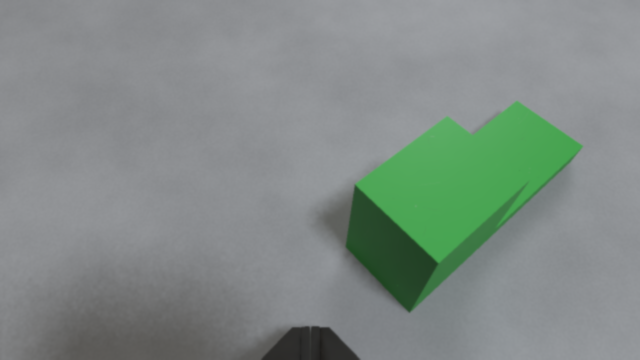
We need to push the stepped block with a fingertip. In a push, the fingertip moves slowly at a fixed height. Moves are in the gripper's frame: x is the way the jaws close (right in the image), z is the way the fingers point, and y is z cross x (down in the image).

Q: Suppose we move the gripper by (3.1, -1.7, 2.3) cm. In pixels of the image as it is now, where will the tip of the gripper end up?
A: (413, 239)

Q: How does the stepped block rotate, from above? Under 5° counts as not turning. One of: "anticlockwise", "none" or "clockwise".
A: none
